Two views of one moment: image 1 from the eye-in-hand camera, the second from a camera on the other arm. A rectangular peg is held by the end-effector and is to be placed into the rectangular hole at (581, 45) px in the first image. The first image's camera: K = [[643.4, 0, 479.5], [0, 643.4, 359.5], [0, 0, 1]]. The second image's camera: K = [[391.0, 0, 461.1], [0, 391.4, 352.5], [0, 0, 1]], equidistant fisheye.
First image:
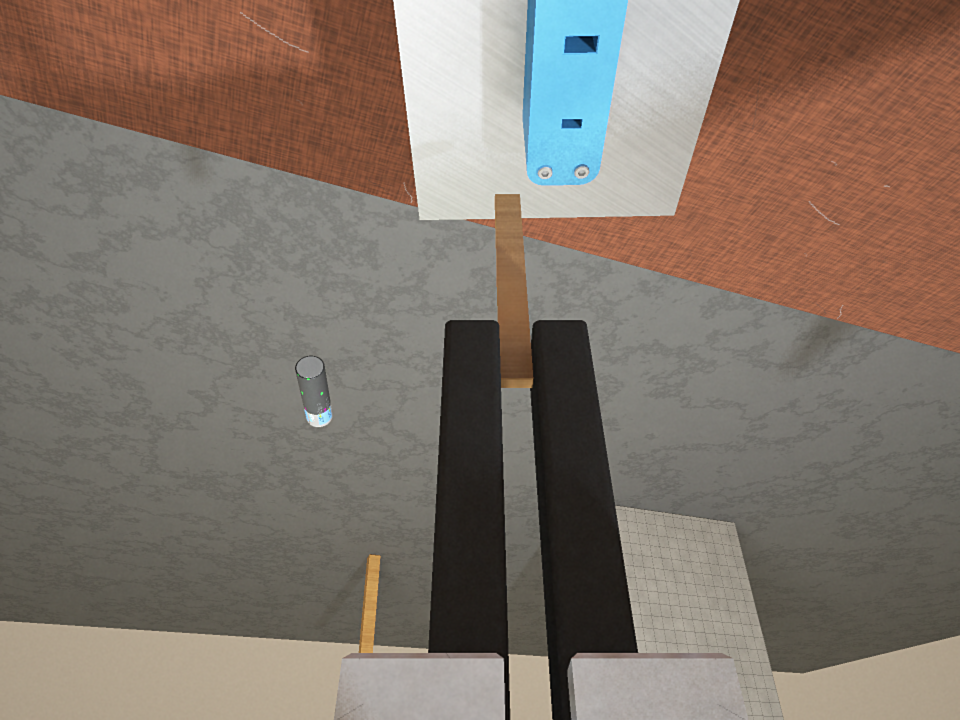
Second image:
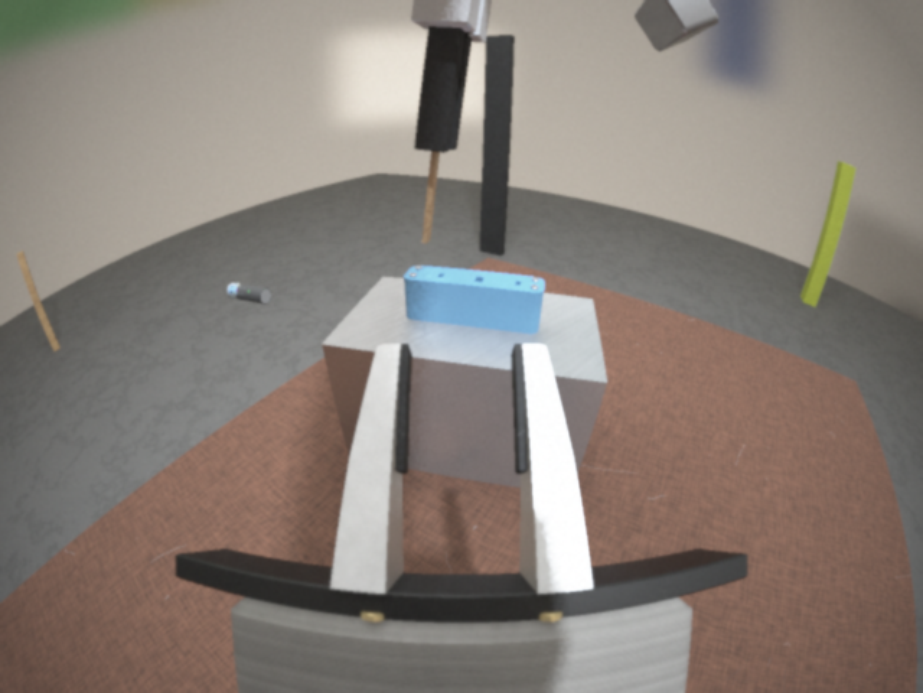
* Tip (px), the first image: (507, 198)
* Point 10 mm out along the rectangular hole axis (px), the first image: (585, 67)
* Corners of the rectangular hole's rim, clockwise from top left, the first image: (565, 37), (598, 36), (596, 53), (564, 53)
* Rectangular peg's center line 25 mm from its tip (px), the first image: (509, 253)
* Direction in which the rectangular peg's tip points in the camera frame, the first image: [0.00, -0.74, 0.67]
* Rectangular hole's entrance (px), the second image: (479, 278)
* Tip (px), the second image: (426, 241)
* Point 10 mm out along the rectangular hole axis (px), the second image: (480, 262)
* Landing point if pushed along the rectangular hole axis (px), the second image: (426, 262)
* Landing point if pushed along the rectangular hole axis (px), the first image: (505, 167)
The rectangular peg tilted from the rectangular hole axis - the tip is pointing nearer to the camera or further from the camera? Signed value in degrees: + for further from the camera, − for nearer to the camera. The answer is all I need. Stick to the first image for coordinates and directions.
6
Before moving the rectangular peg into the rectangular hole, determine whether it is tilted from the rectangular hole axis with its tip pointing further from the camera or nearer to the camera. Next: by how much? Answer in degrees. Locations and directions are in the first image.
6 degrees further
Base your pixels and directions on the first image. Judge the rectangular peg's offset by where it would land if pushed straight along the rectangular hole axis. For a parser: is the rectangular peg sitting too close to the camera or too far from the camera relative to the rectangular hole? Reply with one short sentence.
It is too far from the camera.
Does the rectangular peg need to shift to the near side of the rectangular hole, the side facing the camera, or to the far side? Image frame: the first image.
near
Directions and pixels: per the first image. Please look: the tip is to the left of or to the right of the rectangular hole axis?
Left
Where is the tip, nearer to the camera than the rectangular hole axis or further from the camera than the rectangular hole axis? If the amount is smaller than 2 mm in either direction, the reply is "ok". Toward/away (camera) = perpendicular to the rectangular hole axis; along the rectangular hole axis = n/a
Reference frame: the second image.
Further
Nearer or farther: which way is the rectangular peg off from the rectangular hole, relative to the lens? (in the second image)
Farther
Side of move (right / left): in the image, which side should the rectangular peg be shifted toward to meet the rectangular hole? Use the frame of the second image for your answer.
Right
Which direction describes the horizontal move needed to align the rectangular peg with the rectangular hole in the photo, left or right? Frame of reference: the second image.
Right
